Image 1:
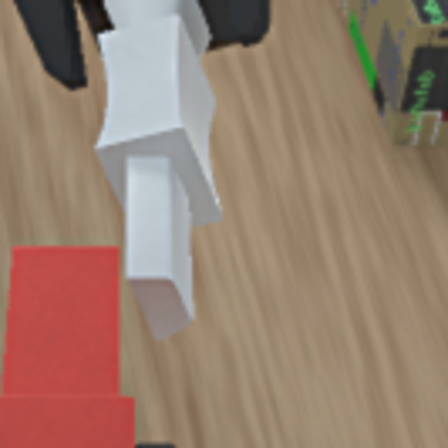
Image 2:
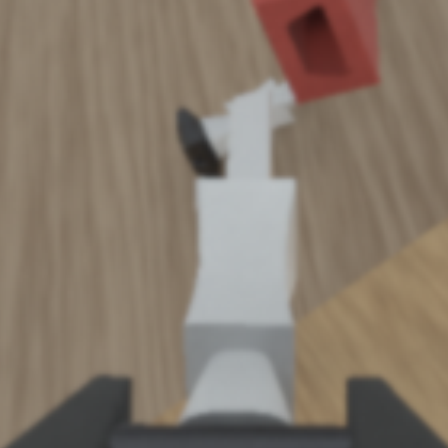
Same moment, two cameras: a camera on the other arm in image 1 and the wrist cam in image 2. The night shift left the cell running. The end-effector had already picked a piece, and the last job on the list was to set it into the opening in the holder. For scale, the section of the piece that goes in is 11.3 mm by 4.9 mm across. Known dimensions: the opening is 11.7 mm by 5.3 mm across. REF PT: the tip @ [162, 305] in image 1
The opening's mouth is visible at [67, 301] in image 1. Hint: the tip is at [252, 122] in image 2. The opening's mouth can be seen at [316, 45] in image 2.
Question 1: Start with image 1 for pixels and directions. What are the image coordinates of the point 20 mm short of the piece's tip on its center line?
[159, 171]

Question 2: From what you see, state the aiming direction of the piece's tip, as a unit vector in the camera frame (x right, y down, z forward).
[0.01, 0.55, -0.84]

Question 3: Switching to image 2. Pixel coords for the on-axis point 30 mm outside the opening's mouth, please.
[316, 230]

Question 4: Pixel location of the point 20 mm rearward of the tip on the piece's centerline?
[246, 246]

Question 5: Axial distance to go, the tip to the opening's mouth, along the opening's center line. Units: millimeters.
4 mm

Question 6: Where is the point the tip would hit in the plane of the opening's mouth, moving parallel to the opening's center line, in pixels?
[253, 98]

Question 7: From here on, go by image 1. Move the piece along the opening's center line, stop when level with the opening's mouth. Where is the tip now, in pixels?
[163, 336]

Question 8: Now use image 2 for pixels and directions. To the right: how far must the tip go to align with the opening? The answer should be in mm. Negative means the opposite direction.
+8

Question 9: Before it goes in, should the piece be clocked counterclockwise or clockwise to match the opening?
counterclockwise

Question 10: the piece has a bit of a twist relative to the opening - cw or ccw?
cw

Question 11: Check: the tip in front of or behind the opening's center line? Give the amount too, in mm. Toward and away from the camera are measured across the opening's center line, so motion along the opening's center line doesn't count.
9 mm behind

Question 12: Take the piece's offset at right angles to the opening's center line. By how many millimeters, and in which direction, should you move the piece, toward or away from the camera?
9 mm toward the camera

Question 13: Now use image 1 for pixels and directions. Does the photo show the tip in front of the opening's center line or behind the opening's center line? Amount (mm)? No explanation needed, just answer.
6 mm behind

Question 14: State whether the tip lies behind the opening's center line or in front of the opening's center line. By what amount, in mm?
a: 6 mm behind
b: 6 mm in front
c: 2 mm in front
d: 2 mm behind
a

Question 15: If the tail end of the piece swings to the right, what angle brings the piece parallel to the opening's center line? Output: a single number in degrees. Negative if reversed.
0
